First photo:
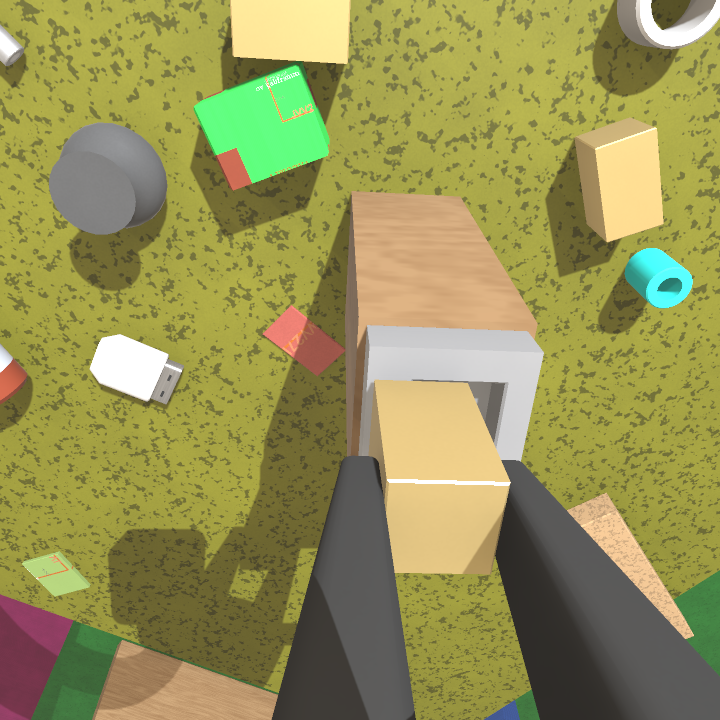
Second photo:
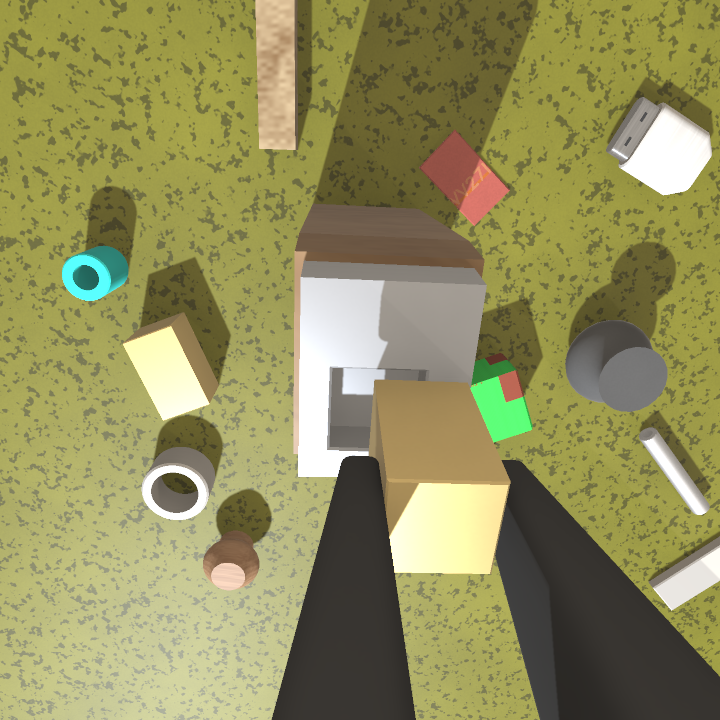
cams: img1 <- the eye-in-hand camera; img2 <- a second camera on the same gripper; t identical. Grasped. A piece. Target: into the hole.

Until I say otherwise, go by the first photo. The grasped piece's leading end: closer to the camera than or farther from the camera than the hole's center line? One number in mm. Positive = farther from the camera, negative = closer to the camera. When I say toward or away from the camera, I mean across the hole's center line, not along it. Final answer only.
-4.3
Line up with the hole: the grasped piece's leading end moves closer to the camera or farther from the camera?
farther
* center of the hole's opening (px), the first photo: (453, 423)
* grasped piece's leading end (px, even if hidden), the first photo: (416, 420)
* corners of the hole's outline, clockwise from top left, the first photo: (413, 381), (505, 384), (491, 461), (405, 459)
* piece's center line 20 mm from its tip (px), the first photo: (428, 473)
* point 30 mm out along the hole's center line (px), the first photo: (482, 507)
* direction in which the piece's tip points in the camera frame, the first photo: [-0.03, -0.43, 0.90]
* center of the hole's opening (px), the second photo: (376, 411)
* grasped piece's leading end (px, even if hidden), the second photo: (416, 420)
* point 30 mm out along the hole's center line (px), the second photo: (386, 494)
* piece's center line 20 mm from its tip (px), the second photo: (428, 472)
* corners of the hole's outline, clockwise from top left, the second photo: (332, 368), (426, 372), (417, 450), (329, 448)
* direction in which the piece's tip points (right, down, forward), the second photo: [-0.03, -0.43, 0.90]
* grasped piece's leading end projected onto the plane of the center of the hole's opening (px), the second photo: (415, 417)
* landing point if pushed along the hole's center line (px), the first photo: (415, 417)
